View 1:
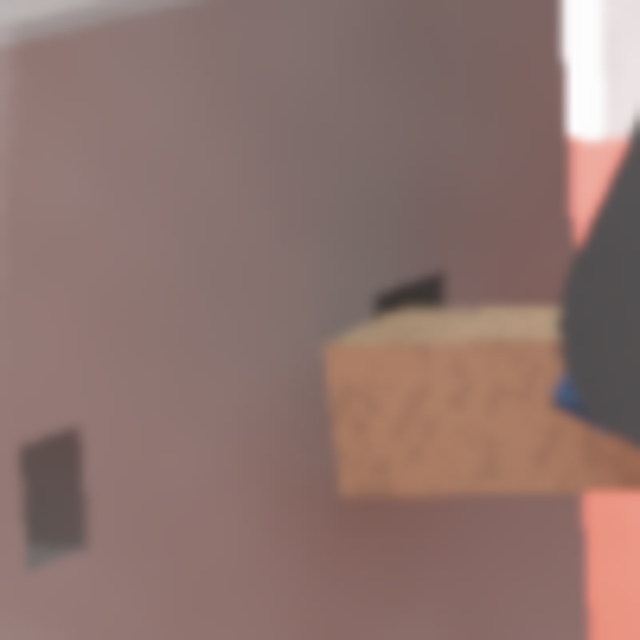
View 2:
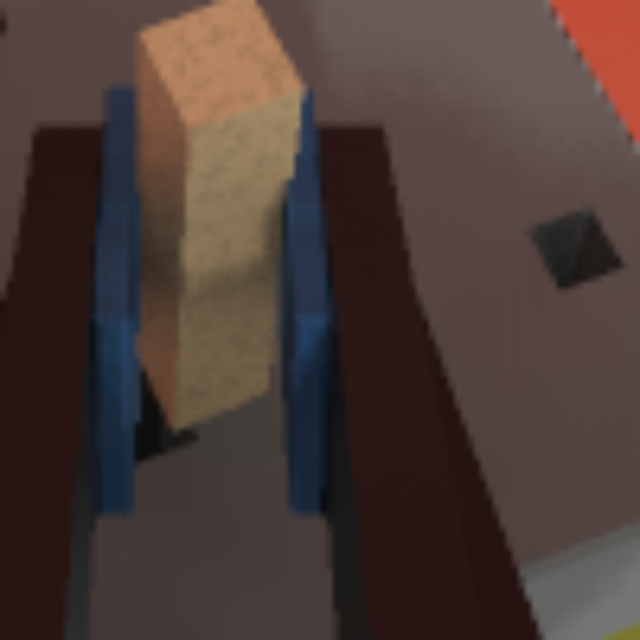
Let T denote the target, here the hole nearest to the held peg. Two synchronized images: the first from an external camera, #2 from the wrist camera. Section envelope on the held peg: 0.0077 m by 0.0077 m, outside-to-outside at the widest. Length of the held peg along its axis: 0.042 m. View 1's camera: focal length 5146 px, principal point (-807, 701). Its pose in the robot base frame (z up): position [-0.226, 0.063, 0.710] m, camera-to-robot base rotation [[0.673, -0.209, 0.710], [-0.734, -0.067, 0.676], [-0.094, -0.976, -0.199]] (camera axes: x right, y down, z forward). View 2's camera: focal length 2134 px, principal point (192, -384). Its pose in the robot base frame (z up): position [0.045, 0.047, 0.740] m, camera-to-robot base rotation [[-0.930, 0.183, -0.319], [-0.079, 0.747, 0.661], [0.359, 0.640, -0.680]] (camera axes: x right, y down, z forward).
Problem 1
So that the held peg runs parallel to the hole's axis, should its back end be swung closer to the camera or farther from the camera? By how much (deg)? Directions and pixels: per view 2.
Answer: 2.1° farther
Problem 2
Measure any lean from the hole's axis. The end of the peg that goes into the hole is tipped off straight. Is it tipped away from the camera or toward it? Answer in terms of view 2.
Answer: away
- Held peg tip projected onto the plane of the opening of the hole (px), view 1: (360, 403)
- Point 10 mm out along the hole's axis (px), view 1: (596, 364)
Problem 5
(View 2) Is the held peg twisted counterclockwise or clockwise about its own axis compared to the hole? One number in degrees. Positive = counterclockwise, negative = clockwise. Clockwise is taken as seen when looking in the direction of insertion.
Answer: +3.5
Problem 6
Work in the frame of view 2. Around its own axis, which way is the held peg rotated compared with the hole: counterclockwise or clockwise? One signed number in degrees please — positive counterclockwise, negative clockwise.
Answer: +3.5
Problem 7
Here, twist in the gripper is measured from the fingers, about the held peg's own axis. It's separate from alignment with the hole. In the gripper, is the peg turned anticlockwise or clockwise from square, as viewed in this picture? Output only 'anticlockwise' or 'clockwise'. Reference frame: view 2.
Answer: anticlockwise
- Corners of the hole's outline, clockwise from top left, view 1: (372, 295), (443, 270), (450, 427), (380, 455)
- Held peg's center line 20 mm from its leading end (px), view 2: (208, 236)
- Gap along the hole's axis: 0.3 mm
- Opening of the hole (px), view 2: (127, 409)
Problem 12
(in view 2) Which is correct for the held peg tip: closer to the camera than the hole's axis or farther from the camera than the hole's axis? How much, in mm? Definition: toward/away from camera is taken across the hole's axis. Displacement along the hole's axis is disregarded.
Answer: 3.2 mm farther
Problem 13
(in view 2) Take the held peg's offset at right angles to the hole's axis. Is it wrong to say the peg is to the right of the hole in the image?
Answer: No
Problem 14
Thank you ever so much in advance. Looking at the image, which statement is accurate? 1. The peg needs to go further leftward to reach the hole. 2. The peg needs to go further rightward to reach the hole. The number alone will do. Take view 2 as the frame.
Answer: 1
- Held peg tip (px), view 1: (366, 403)
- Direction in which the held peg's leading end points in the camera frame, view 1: [-0.77, -0.01, 0.63]
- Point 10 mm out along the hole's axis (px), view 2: (125, 343)
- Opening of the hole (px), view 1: (412, 362)
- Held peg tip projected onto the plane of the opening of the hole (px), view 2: (199, 369)
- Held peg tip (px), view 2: (199, 367)
